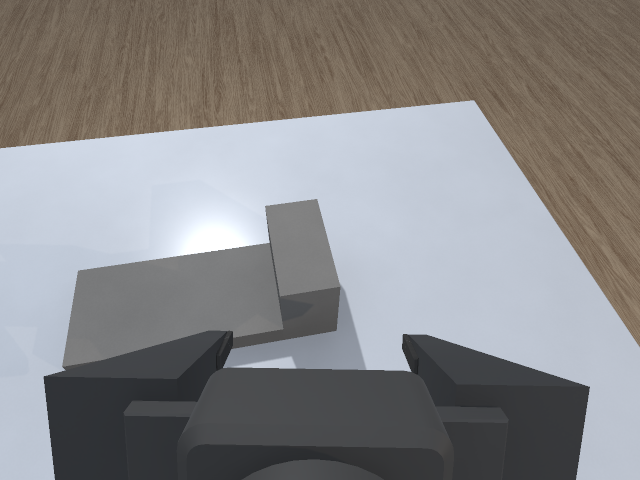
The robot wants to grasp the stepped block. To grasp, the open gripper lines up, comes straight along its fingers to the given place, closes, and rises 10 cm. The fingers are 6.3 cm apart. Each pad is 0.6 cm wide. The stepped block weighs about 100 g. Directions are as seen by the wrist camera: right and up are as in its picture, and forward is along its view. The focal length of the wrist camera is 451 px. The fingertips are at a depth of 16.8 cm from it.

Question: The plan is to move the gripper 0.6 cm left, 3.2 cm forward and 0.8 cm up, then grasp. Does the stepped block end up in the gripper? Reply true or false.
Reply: false

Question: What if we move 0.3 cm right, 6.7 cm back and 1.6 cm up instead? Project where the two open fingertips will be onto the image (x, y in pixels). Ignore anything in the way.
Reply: [188, 332] and [469, 338]

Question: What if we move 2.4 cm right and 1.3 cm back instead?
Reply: [295, 346] and [479, 349]
